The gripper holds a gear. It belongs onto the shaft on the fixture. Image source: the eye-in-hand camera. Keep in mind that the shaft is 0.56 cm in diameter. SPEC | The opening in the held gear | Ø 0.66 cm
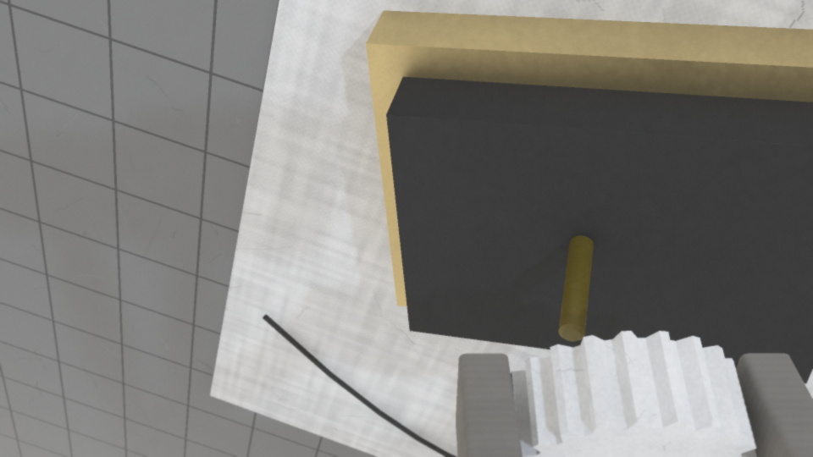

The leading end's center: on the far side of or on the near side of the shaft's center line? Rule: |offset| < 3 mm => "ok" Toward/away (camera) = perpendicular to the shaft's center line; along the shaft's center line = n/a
Near side

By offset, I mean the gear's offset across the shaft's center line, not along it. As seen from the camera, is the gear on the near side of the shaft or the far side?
near

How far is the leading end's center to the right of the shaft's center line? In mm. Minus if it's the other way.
9.8

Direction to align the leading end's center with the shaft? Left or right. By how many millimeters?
9.8 mm left

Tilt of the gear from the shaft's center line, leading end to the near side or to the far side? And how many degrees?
13 degrees to the near side

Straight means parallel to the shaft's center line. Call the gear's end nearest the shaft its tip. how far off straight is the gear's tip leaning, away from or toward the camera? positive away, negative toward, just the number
-13°

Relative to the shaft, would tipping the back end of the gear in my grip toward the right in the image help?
No

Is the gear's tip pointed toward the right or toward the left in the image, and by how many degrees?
Toward the left, 12°
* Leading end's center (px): [616, 384]
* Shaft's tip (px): [571, 335]
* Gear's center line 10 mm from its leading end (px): [625, 434]
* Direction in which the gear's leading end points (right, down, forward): [0.00, -0.81, 0.59]
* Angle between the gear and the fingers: 19 degrees

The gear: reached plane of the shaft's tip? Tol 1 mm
No
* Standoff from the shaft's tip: 16.8 mm
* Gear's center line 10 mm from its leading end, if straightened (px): [614, 428]
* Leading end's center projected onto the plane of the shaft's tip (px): [620, 320]
